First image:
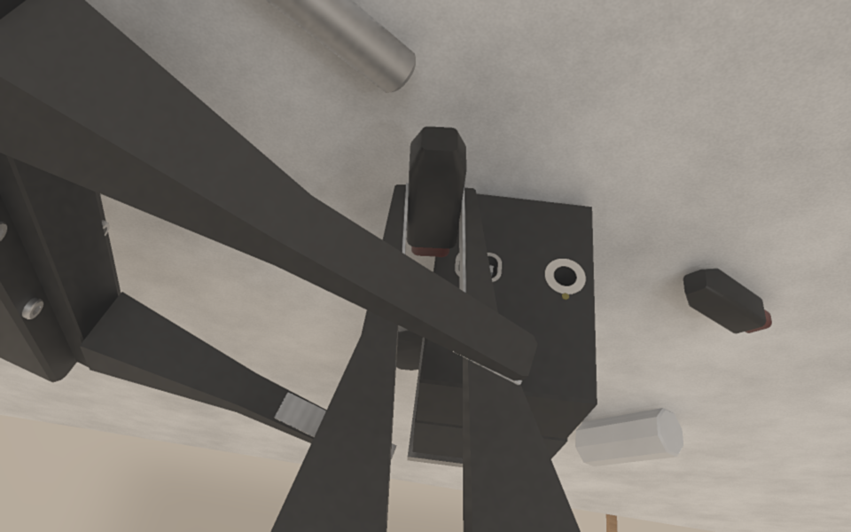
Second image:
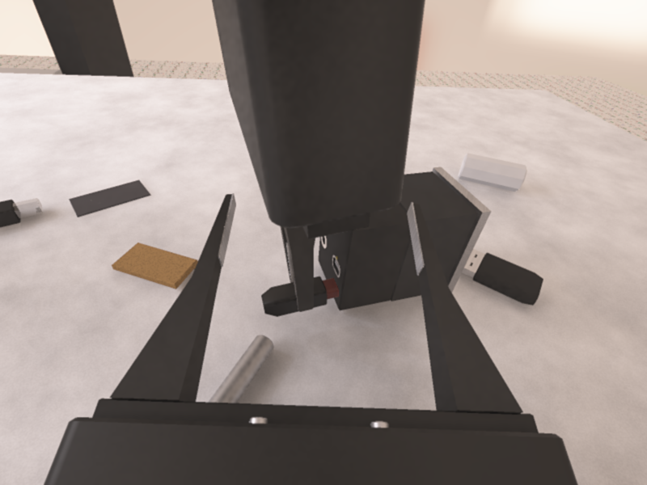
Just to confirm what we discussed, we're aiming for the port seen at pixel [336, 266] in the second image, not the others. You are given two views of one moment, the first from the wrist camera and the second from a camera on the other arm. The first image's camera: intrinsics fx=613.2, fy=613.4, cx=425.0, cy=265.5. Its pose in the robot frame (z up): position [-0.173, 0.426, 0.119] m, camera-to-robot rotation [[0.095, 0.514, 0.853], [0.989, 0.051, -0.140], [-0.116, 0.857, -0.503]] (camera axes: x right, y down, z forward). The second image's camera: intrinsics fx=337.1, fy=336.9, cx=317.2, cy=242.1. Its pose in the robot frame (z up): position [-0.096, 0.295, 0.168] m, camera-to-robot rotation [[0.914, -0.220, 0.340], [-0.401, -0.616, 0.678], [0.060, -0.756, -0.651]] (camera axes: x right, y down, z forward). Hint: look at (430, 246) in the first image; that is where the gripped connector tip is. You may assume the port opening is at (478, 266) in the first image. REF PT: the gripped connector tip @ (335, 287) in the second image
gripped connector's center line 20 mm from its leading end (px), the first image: (434, 199)
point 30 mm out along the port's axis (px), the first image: (491, 204)
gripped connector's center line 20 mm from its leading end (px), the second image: (301, 295)
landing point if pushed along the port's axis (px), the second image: (343, 285)
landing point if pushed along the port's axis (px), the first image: (429, 255)

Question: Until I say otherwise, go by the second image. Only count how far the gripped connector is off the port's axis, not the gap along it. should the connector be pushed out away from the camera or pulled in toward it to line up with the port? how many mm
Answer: pushed out away from the camera, 8.2 mm

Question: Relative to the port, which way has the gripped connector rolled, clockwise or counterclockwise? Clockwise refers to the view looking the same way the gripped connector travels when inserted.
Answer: counterclockwise

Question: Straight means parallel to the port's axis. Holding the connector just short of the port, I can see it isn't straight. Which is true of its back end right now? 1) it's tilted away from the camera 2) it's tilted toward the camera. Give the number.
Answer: 1

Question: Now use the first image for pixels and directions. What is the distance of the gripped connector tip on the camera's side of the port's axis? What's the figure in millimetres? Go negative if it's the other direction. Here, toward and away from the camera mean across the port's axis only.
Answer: -1.2
